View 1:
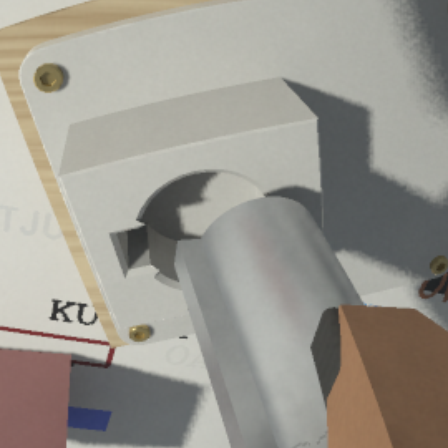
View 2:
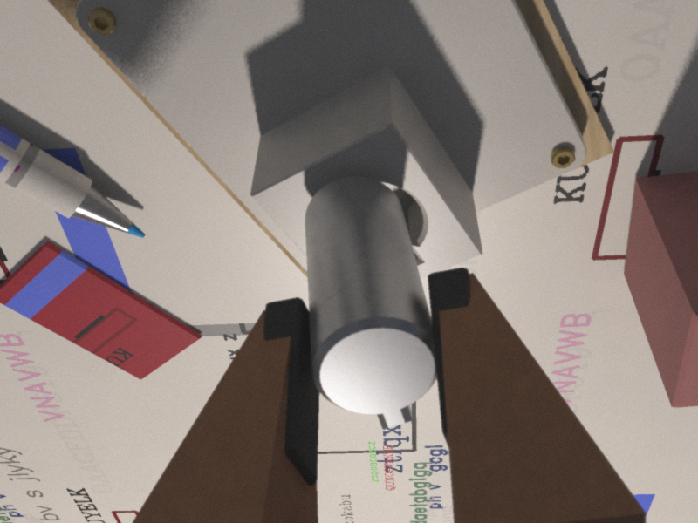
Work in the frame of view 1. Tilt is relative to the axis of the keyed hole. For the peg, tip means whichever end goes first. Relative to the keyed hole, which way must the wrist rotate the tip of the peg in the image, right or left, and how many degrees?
Right, 4.4 degrees
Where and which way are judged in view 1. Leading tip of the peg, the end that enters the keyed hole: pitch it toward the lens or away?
Away
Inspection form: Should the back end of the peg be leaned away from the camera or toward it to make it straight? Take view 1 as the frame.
The back end should be leaned 10.0° toward the camera.
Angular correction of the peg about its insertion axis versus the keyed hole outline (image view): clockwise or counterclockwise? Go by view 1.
counterclockwise
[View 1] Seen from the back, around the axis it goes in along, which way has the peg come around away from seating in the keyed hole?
Clockwise
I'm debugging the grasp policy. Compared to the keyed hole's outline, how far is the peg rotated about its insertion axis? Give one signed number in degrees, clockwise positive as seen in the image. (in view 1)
16.3°
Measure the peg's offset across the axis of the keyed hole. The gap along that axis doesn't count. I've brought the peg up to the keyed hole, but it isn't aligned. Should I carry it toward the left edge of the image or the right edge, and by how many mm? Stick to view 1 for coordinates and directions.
The left edge, 6.8 mm
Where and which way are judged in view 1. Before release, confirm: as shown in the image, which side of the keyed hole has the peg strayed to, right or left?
Right
